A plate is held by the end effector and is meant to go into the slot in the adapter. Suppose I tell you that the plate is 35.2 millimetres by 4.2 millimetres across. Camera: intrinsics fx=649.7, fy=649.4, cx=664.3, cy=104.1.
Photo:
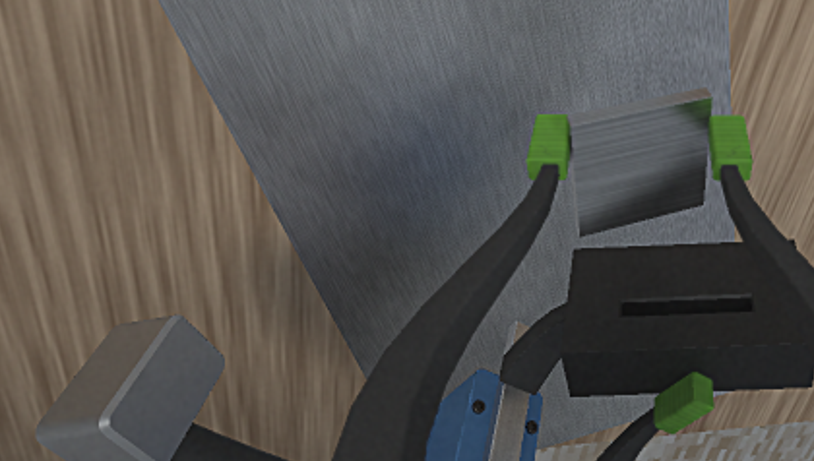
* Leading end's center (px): (641, 215)
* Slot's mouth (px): (686, 305)
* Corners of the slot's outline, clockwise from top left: (621, 301), (750, 295), (752, 309), (620, 315)
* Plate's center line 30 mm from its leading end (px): (641, 130)
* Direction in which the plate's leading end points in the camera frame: [-0.02, 0.79, 0.61]
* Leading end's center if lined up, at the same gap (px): (684, 253)
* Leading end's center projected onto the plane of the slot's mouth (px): (645, 267)
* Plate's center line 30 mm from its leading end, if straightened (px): (633, 128)

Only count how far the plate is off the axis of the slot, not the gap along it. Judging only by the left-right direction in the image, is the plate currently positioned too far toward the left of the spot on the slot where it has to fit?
Yes

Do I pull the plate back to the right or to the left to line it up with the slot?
right

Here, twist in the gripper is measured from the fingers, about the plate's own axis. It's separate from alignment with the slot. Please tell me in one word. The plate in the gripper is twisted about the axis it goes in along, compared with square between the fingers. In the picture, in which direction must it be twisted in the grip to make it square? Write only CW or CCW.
CW

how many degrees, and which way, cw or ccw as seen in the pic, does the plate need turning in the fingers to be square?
19° cw

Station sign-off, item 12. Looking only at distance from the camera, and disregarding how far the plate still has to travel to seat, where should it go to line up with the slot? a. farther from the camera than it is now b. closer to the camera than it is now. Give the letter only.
b

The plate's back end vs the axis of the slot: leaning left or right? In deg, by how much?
Right, 4°

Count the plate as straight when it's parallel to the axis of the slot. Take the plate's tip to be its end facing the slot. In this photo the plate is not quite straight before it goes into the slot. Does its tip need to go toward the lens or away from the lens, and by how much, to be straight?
Toward the lens, 2°

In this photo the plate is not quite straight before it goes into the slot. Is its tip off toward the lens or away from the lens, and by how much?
Away from the lens, 2°

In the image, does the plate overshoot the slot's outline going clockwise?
No.

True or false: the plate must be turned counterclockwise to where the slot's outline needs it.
False
